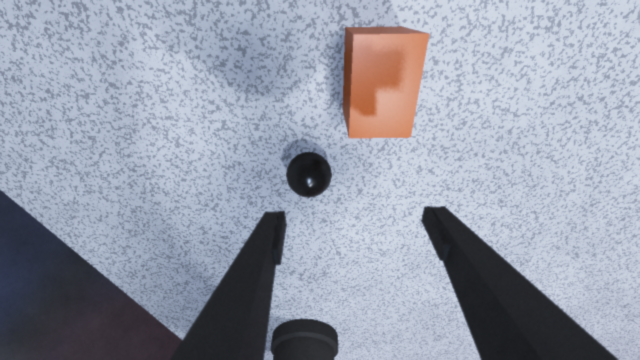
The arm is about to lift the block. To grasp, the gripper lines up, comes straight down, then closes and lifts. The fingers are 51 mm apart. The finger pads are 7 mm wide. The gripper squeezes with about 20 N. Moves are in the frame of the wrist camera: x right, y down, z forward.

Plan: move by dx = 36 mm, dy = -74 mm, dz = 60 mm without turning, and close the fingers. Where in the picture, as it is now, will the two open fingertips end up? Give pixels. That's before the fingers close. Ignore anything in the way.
(359, 80) and (445, 76)

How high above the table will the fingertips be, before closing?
27 mm

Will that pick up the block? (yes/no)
no
